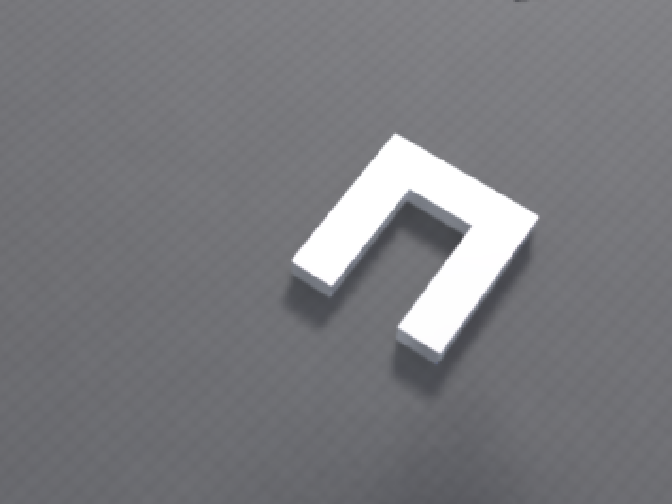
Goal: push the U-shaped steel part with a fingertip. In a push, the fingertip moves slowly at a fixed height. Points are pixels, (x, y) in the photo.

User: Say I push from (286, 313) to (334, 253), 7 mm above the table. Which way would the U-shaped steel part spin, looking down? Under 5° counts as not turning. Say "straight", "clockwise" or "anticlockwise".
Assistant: clockwise
